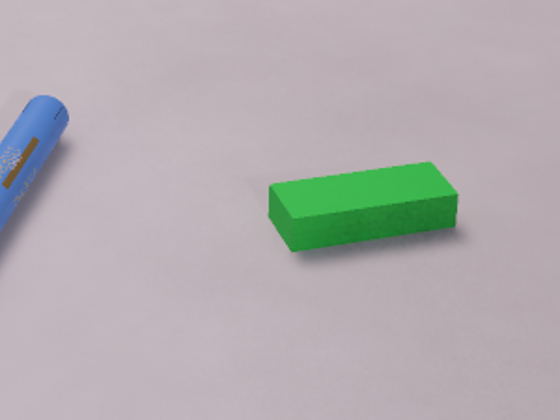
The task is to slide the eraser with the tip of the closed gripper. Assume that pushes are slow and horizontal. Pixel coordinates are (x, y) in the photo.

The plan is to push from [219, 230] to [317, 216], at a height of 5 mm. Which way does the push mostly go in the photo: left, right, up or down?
right

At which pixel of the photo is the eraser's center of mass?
[363, 205]

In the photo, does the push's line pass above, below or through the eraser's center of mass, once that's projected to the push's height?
Through it

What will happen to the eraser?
It slides along with almost no turn.
